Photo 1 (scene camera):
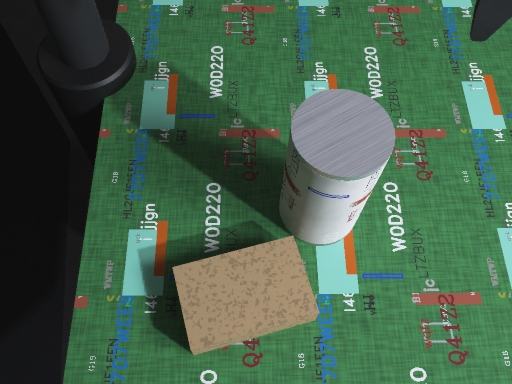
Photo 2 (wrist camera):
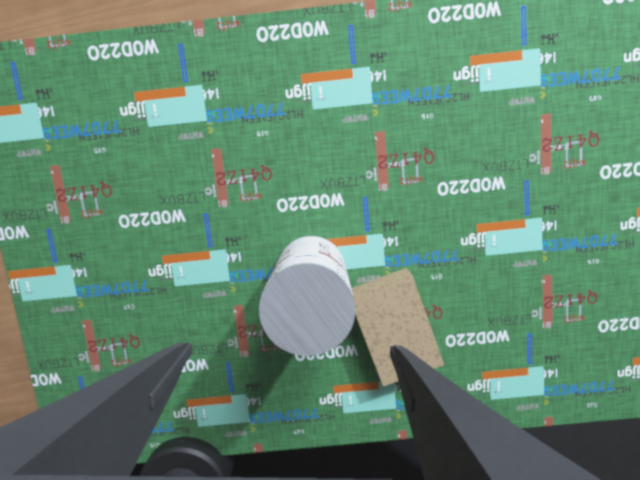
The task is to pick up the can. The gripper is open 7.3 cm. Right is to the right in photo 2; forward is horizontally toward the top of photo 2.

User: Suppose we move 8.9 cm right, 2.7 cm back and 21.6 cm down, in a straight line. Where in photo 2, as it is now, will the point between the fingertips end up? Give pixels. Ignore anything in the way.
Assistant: (406, 275)

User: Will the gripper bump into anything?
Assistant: Yes
